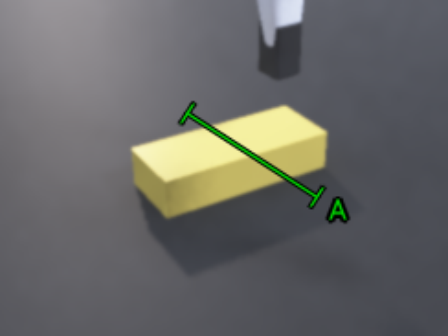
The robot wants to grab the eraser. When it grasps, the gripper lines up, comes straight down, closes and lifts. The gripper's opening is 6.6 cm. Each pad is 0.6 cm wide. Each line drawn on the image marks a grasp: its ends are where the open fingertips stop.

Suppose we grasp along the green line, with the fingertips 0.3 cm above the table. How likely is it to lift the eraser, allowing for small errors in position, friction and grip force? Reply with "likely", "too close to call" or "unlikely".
likely
